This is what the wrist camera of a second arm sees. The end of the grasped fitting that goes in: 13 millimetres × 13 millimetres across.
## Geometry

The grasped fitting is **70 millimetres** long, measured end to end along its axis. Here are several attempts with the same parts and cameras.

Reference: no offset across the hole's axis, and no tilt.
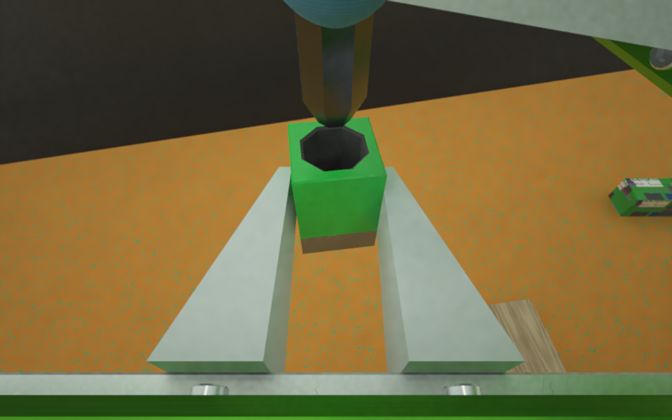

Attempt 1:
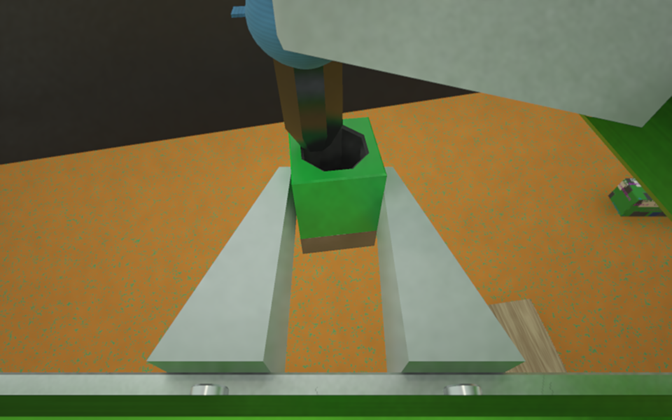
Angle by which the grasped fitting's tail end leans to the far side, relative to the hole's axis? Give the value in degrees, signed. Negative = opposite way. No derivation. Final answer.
2
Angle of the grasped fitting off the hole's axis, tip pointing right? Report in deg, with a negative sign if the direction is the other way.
1

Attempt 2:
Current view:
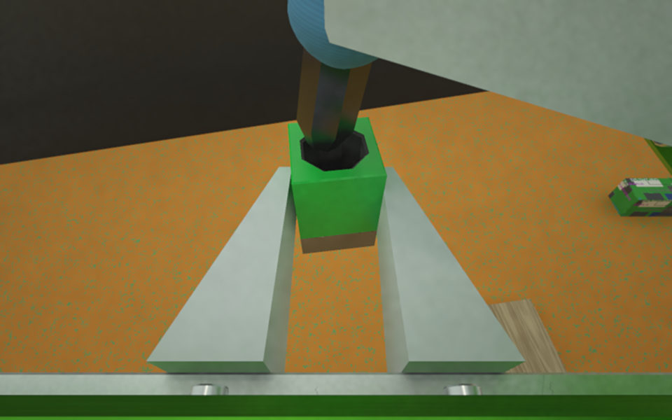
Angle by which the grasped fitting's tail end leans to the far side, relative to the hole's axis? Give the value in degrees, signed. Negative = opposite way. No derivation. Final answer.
3
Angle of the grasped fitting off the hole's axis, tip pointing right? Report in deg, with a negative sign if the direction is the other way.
-10
